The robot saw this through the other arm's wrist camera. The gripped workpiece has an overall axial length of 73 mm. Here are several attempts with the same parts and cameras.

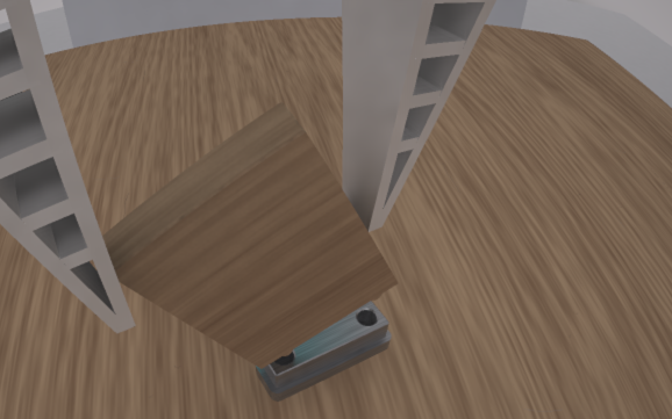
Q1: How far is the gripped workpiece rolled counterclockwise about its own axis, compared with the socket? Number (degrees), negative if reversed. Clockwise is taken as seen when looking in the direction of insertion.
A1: -8
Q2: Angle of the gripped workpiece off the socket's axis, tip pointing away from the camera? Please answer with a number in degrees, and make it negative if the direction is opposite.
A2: 17
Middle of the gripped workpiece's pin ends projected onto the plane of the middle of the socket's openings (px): (327, 341)
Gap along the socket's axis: 11.5 mm

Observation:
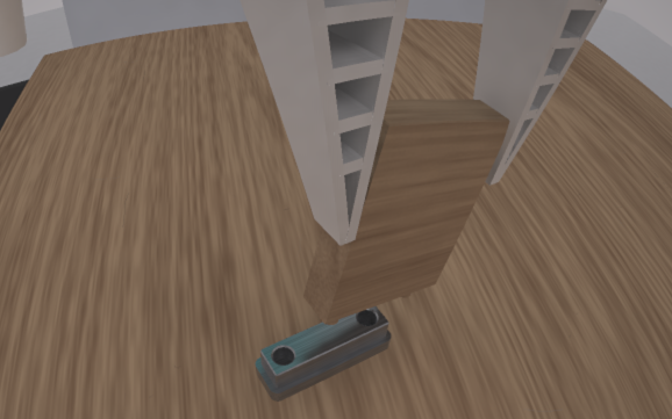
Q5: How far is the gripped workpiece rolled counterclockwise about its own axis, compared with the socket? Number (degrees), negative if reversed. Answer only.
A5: 2
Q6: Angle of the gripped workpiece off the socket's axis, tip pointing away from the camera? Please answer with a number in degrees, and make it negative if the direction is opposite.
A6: -6
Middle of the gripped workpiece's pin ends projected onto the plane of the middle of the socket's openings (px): (366, 313)
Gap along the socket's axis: 4.7 mm

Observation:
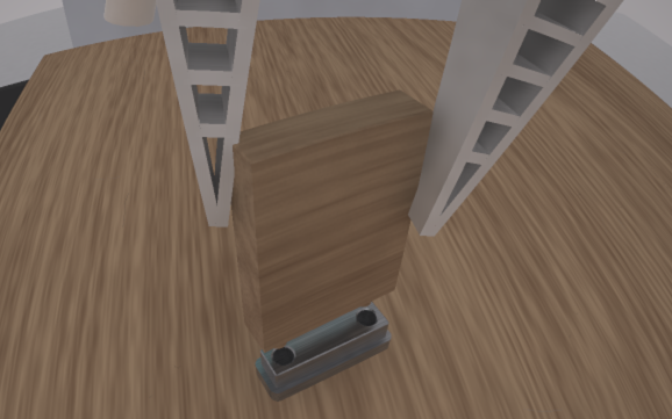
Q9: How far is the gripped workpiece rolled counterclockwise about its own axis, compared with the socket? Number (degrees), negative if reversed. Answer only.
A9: 2
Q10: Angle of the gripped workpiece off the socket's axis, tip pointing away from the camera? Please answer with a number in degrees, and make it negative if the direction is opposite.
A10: 0
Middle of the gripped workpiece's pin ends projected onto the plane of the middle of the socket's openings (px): (320, 332)
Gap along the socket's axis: 6.5 mm

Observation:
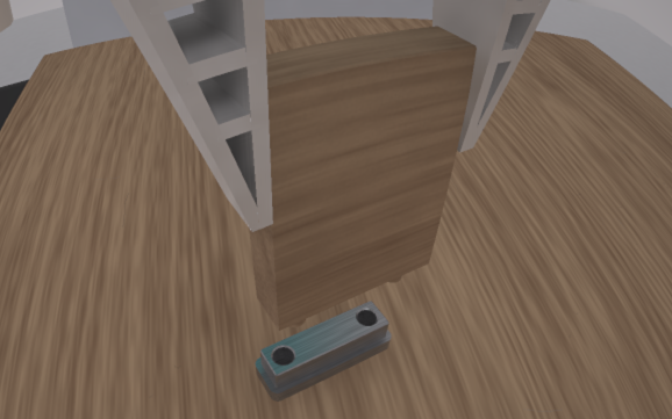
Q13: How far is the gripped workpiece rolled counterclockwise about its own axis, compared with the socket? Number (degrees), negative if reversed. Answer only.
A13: 0
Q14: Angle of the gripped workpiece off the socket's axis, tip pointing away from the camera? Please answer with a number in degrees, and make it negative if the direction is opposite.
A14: 1
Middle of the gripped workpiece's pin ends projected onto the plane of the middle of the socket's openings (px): (337, 351)
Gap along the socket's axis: 27.2 mm

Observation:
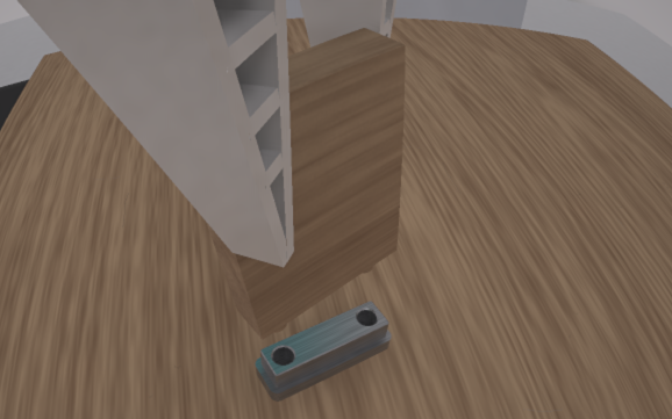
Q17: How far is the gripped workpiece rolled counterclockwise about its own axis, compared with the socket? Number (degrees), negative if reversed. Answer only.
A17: 7
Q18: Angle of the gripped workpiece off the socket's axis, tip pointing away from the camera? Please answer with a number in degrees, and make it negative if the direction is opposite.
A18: 5
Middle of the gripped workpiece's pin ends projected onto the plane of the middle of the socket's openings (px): (318, 338)
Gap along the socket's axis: 22.5 mm

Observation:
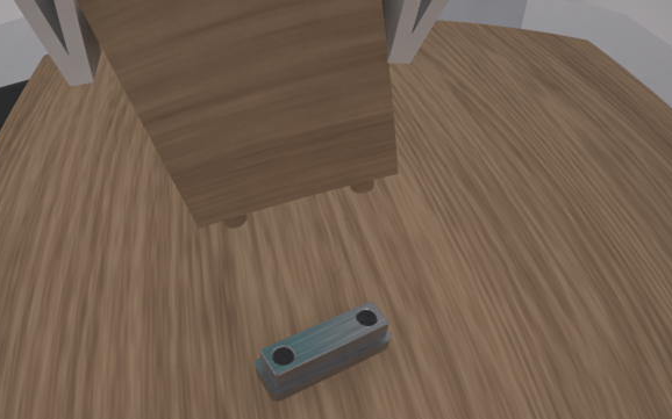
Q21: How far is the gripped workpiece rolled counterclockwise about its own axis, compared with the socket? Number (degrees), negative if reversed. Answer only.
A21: -19
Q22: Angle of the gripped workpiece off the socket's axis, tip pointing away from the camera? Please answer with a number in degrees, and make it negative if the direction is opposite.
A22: 8
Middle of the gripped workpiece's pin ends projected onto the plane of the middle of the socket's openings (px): (296, 334)
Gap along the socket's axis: 55.6 mm

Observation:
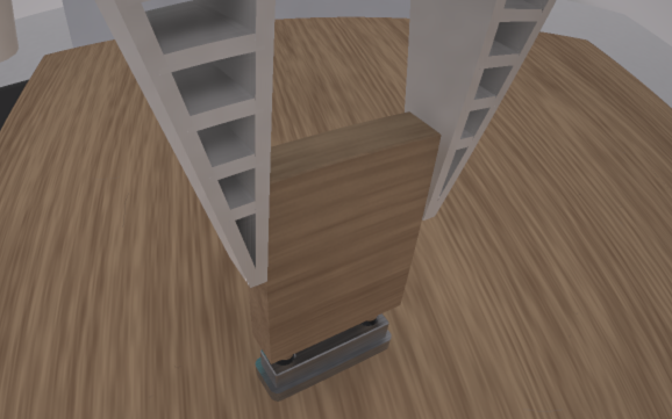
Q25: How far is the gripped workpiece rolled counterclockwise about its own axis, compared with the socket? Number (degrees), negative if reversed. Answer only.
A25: 0
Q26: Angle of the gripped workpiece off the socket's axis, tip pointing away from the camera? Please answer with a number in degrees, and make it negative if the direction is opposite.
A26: 0
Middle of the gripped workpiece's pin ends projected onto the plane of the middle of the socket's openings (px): (327, 335)
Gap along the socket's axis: 1.0 mm

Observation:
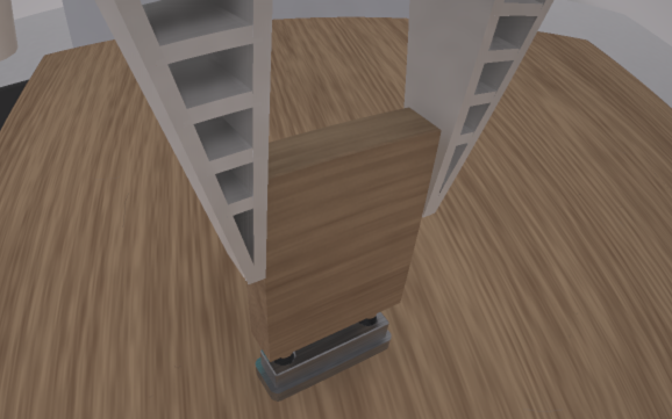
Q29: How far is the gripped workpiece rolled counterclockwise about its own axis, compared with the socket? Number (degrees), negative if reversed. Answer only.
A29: 0
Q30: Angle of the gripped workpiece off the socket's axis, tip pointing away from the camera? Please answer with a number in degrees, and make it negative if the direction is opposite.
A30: 0
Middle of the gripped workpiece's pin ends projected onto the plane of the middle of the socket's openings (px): (326, 335)
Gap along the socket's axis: 2.4 mm
